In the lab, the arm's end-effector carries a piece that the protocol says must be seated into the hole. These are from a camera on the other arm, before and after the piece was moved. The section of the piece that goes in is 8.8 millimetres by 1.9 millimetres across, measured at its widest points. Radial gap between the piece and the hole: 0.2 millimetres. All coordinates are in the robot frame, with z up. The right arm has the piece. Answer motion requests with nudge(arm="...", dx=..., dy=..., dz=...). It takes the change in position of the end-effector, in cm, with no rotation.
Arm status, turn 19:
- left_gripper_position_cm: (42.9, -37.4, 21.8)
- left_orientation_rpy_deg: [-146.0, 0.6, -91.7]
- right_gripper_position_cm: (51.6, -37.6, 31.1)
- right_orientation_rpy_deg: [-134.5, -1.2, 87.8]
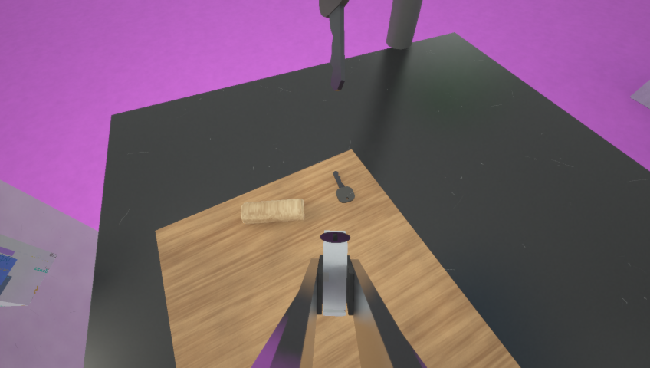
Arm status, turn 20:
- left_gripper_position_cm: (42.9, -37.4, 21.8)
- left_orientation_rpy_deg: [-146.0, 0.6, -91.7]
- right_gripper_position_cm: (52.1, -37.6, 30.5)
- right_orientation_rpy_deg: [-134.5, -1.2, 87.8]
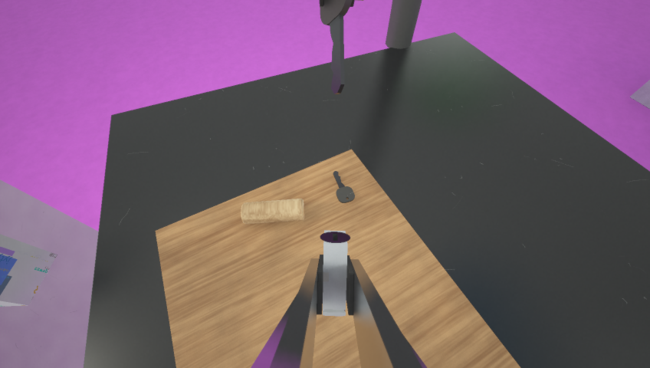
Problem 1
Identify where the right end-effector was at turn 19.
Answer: (51.6, -37.6, 31.1)
